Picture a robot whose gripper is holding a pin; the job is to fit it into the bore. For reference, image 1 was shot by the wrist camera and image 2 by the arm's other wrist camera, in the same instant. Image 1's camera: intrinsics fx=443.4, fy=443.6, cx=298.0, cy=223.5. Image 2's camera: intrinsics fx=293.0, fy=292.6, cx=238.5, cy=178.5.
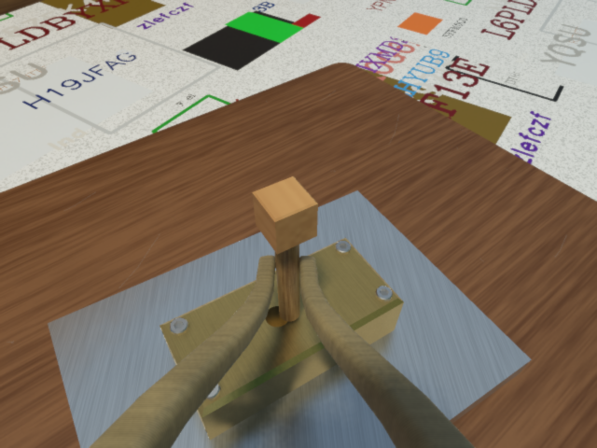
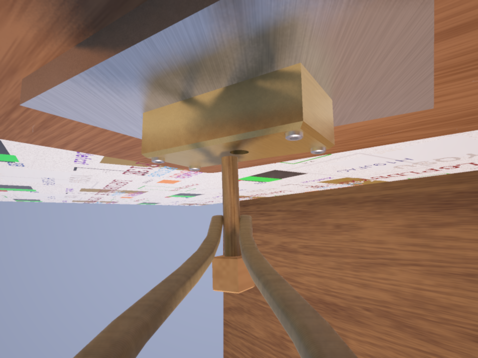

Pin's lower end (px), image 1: (289, 312)
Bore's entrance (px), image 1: (277, 316)
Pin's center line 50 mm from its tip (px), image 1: (285, 210)
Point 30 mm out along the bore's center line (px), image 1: (275, 263)
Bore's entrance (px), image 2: (239, 152)
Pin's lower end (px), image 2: (229, 157)
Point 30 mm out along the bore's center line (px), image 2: (239, 221)
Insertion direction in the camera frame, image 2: [-0.01, -0.99, 0.15]
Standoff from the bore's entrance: 2.4 mm
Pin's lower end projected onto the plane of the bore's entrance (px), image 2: (229, 152)
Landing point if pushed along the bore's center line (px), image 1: (289, 316)

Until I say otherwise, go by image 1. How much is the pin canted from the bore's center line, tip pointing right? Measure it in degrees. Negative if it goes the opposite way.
1.7

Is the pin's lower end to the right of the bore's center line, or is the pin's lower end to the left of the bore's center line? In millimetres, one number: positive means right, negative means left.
4.3

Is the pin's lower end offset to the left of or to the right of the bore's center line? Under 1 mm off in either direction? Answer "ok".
Right

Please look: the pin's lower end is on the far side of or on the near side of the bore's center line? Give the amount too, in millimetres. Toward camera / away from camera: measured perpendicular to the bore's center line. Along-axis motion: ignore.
Far side, 0.1 mm
